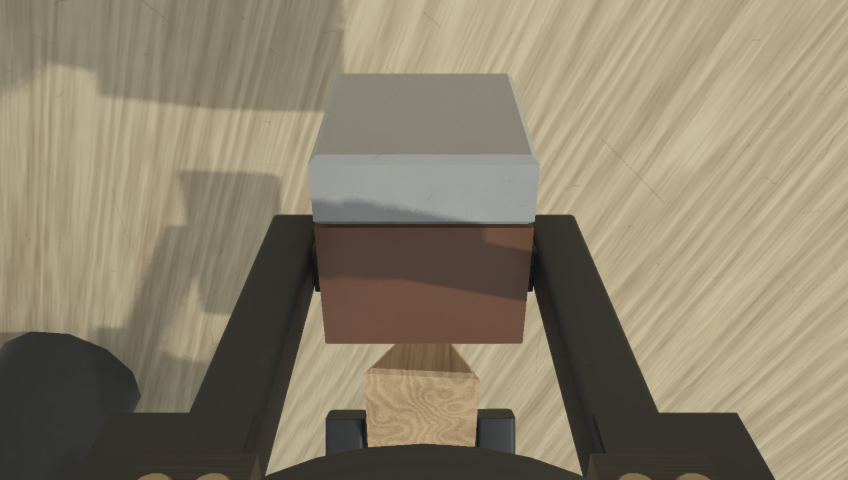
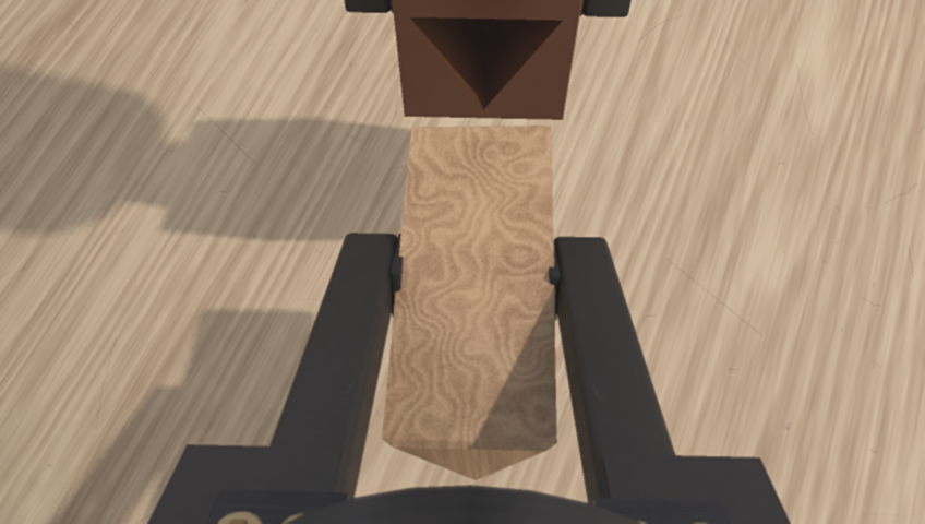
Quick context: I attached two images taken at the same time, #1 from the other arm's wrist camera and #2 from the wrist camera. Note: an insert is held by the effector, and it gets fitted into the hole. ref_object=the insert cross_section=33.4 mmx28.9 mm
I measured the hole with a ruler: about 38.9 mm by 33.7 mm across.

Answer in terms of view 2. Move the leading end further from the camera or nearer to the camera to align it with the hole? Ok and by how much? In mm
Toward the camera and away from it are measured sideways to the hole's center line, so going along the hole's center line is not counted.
Nearer, 4 mm
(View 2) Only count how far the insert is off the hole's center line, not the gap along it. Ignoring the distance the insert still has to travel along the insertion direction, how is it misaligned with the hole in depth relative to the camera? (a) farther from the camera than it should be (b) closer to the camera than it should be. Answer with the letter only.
a
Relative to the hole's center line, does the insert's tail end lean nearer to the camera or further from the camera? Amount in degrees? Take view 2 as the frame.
Further, 2 degrees
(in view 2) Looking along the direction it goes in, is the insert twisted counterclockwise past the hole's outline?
Yes.
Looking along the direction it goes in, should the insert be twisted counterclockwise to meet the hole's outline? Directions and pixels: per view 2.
No.
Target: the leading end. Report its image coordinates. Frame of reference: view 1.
(423, 350)
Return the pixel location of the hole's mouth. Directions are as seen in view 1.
(423, 280)
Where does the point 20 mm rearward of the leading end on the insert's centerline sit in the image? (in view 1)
(423, 397)
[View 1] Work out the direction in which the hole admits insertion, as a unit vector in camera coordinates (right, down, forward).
[0.00, -0.85, -0.53]
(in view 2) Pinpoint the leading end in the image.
(482, 148)
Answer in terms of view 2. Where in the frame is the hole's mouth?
(485, 52)
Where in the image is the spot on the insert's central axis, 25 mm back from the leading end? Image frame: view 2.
(479, 233)
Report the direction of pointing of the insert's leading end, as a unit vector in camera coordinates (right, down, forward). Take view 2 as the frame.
[0.04, -0.87, 0.49]
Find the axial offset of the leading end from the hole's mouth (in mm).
29 mm
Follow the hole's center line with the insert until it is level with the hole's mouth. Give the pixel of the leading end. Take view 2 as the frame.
(484, 64)
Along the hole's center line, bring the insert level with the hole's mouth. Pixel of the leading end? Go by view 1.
(423, 270)
